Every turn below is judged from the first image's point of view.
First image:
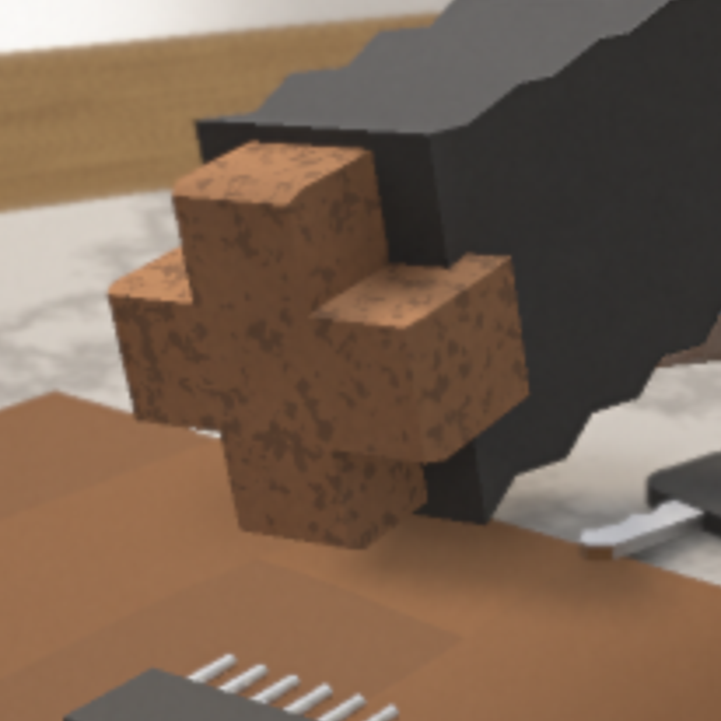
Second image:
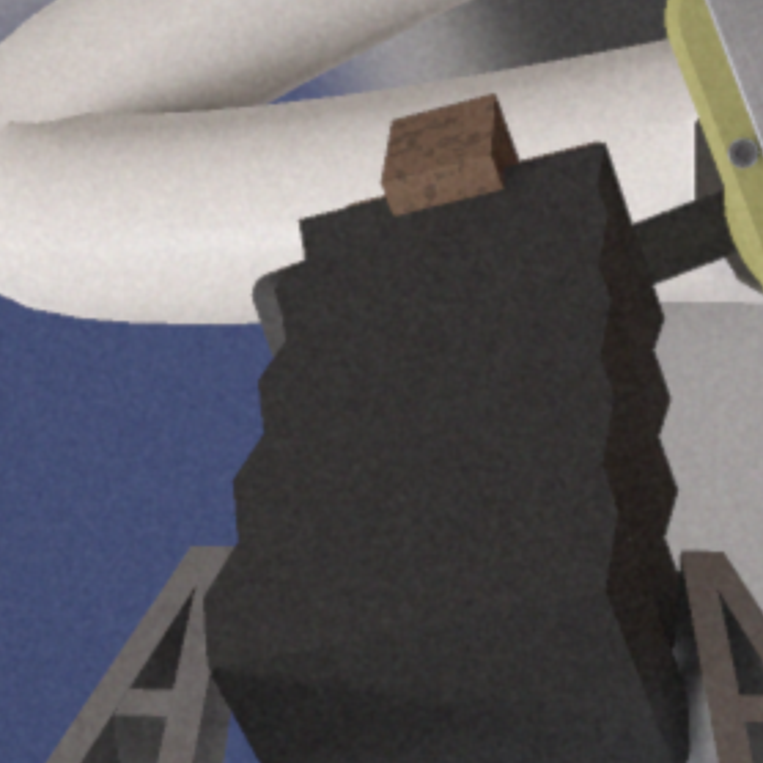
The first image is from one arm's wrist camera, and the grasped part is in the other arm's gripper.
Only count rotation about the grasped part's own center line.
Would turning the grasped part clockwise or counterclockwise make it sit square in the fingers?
Counterclockwise
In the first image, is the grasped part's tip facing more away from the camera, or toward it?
Toward
